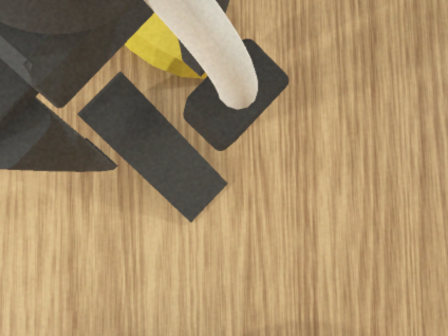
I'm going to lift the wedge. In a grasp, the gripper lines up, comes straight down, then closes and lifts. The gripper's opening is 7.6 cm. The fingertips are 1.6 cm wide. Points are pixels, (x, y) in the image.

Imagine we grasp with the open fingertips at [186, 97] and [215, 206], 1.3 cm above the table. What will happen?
It slips out of the fingers as they lift.
